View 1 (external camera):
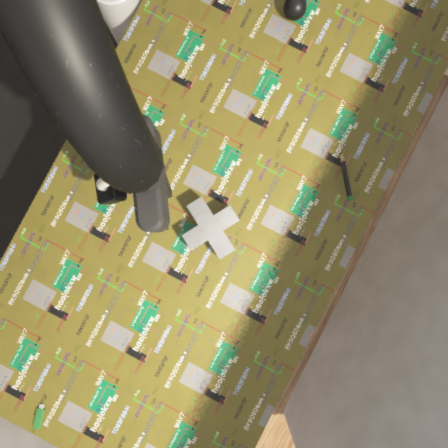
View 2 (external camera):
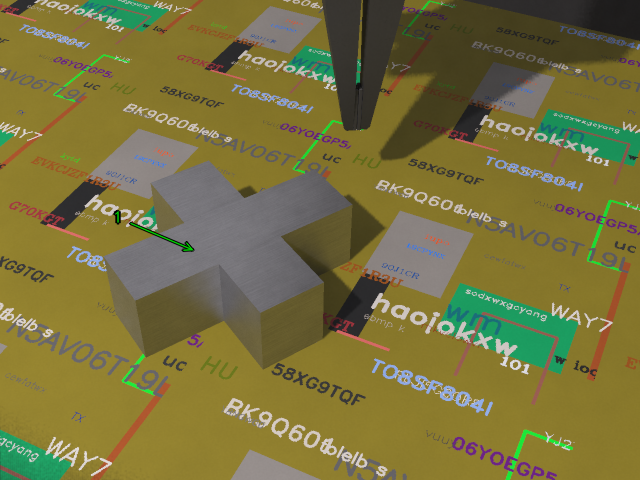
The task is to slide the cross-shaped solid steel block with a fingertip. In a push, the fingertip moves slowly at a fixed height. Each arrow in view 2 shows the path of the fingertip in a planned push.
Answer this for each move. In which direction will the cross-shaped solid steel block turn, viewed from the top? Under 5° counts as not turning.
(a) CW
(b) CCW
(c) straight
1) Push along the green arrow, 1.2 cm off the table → a
